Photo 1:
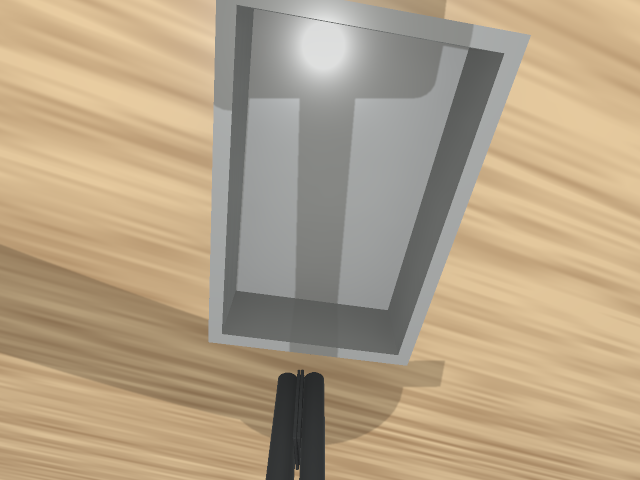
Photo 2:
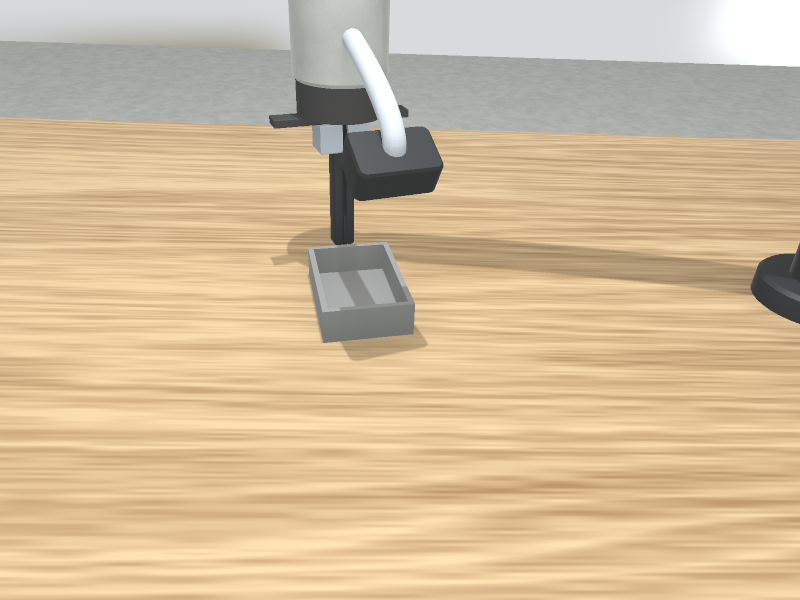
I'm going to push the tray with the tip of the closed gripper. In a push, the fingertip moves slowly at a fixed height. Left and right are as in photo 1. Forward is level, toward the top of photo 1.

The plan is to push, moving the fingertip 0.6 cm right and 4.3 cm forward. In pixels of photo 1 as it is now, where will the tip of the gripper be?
(317, 290)

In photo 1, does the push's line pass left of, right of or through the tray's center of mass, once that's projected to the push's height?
Through it

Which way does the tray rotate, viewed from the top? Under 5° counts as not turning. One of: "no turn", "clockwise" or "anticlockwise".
no turn
